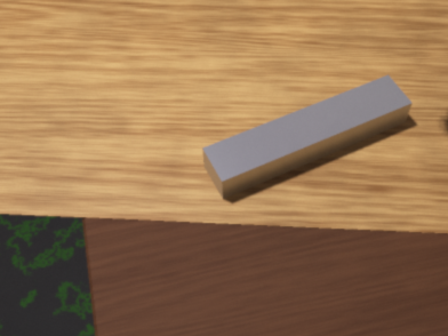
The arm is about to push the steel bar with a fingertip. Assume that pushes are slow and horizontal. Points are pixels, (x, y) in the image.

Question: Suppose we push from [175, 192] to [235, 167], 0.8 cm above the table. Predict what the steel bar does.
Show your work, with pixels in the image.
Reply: In the image, it goes mostly right.
The center of mass is at [308, 134].
The push's line passes through the center of mass.
Pushing right, through the center of mass, slides it with almost no turn.
Answer: It slides along with almost no turn.
